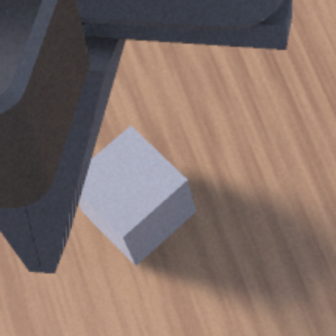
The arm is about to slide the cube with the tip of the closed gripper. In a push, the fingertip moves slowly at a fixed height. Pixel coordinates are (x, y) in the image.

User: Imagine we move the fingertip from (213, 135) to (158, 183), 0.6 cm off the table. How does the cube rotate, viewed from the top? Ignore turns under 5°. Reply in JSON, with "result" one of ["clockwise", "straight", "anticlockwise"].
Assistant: {"result": "straight"}
